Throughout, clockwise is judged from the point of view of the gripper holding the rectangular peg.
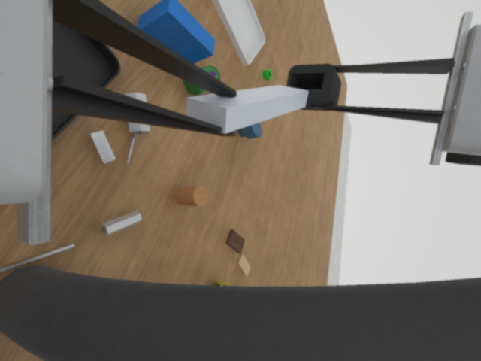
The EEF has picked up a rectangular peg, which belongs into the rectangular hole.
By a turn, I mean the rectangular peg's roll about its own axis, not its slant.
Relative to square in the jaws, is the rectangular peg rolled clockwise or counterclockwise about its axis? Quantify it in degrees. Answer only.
19° clockwise
